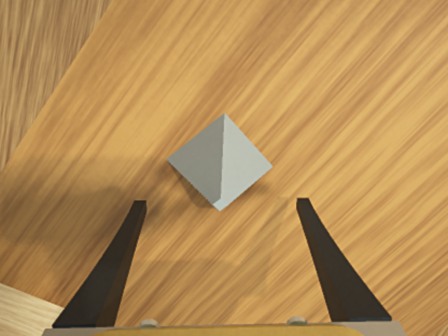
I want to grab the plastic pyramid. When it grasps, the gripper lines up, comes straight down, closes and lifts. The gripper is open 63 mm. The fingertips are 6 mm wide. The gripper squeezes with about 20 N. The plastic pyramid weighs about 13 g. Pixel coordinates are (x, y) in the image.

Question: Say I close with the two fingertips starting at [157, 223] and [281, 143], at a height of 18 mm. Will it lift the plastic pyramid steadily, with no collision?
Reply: Yes
